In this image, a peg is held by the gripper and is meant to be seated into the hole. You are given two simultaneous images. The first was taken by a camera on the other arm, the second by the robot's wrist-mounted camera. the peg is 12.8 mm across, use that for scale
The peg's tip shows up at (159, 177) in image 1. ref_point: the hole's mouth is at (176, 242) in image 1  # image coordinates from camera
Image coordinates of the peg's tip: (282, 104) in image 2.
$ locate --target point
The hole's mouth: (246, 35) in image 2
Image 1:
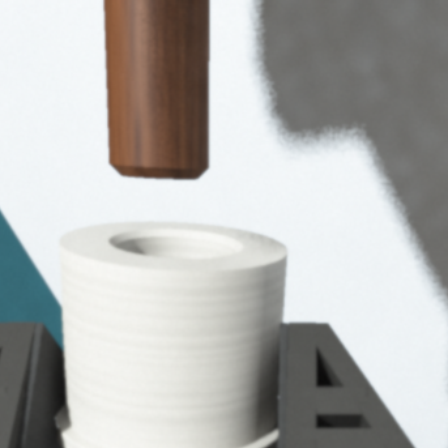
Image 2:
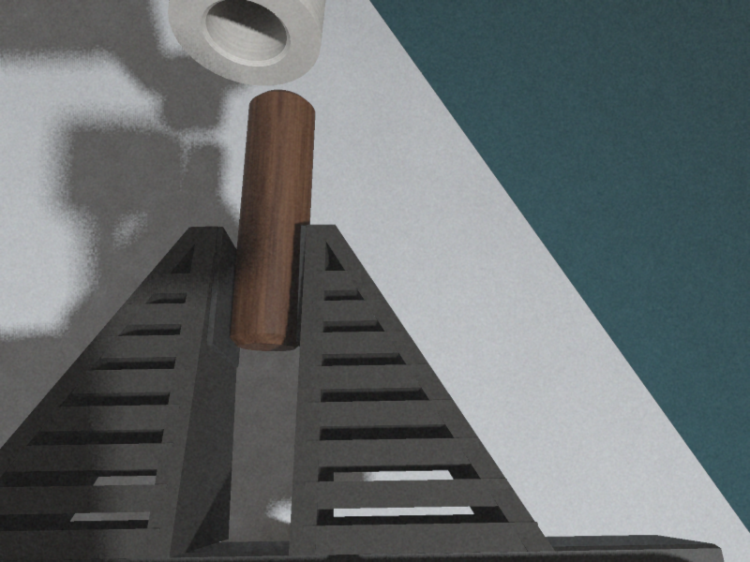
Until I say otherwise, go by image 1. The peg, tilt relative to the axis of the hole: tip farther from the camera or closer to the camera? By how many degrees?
closer, 5 degrees
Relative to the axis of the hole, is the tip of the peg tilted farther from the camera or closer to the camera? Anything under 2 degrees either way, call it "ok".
closer
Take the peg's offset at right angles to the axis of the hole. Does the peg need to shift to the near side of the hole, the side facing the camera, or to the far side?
near
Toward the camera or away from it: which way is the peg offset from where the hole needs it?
Away
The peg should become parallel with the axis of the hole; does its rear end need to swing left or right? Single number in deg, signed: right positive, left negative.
1
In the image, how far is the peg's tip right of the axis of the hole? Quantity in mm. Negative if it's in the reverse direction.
-2
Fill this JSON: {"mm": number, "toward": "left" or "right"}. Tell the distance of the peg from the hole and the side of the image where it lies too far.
{"mm": 2, "toward": "left"}
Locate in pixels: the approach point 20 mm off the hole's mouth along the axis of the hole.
(178, 59)
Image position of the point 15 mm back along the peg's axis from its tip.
(158, 52)
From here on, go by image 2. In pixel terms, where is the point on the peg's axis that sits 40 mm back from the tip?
(269, 305)
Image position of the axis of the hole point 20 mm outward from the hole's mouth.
(230, 129)
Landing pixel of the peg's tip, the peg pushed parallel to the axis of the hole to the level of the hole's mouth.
(286, 80)
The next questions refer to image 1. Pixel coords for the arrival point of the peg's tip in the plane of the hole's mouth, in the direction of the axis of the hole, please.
(159, 221)
